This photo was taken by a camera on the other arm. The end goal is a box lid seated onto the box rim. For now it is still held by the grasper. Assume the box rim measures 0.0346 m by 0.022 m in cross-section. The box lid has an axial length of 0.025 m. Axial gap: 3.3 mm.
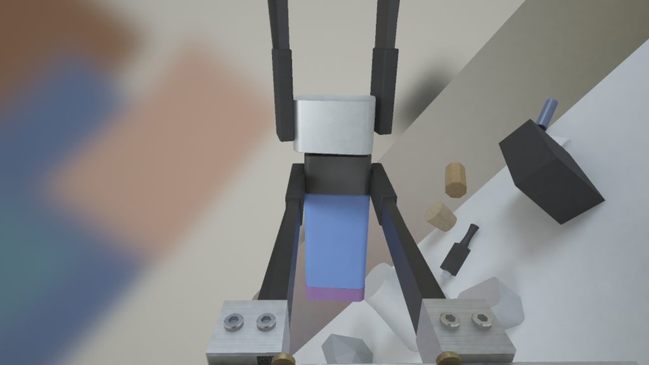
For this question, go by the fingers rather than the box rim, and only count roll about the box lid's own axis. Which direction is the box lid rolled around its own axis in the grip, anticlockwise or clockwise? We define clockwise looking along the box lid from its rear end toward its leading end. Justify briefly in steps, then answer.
Across its leading end, its midline runs from (296, 145) to (372, 148)
Square in the fingers, that would run from (296, 149) to (369, 144)
So it's rolled about 22° clockwise
Answer: clockwise
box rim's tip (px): (338, 150)
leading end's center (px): (334, 146)
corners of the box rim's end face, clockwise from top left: (307, 144), (369, 145), (372, 157), (303, 156)
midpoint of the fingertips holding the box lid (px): (334, 133)
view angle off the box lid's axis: 75°
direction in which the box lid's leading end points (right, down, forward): [-0.01, 0.93, 0.36]
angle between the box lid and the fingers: 3°
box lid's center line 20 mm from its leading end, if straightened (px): (334, 107)
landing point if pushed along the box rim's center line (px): (334, 152)
